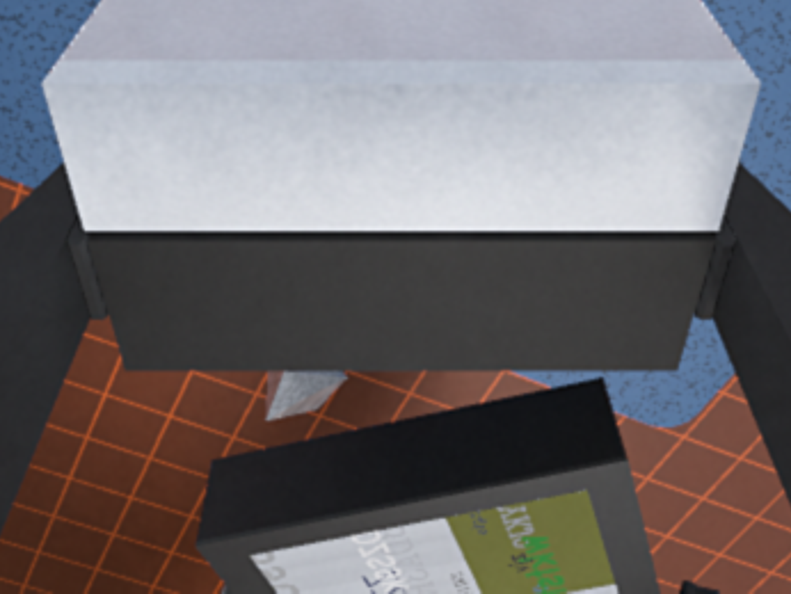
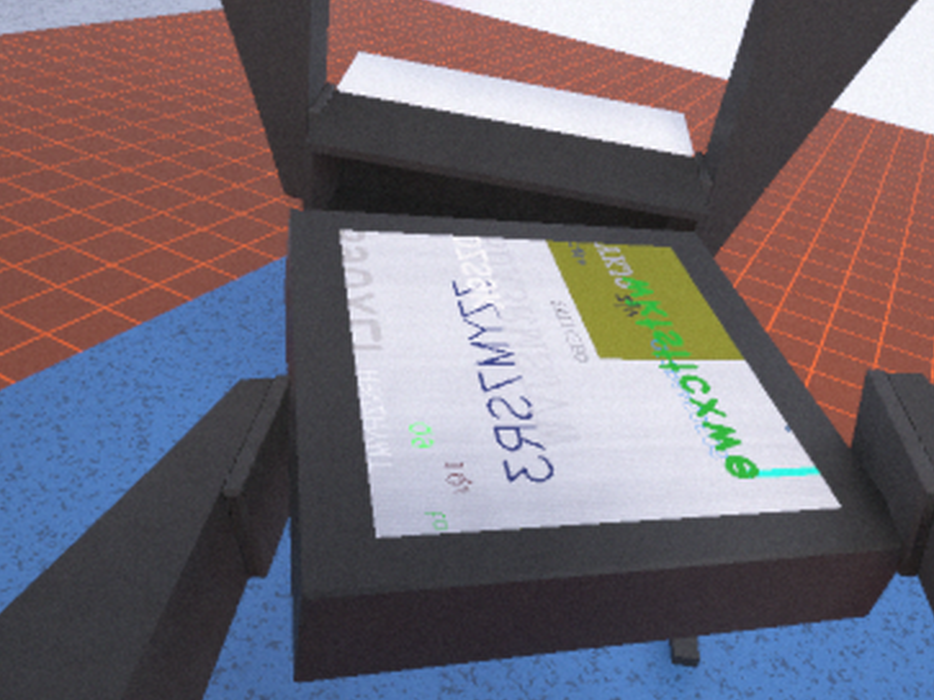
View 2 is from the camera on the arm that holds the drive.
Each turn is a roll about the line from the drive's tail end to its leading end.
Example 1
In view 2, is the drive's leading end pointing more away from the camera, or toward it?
Away

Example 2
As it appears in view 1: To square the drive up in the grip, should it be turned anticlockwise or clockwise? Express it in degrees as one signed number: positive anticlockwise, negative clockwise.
-15

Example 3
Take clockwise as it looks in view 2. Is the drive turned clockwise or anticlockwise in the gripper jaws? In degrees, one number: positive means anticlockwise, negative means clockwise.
-15

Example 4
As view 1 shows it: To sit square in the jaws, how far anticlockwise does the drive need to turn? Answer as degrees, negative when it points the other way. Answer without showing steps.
-15

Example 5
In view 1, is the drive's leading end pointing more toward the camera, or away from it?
Toward

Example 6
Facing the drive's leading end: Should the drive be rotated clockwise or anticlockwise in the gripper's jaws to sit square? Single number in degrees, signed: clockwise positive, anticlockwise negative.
15
